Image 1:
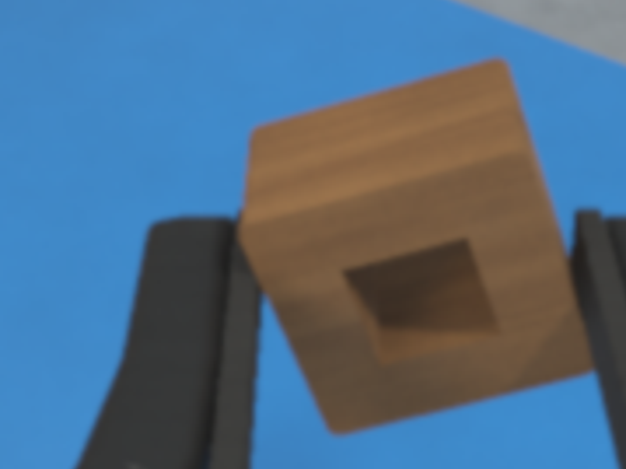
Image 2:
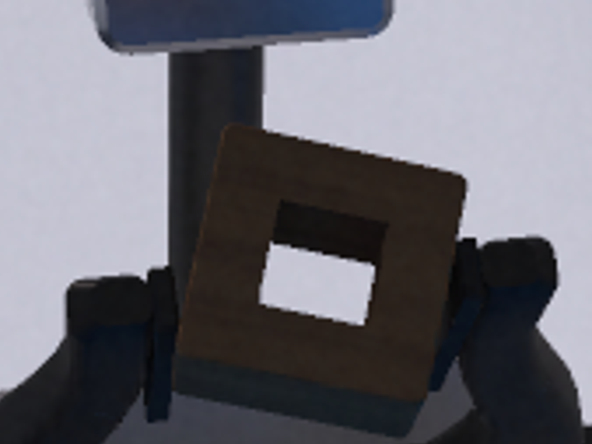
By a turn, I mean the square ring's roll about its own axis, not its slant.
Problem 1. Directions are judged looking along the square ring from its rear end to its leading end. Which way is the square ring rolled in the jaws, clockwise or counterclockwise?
Counterclockwise
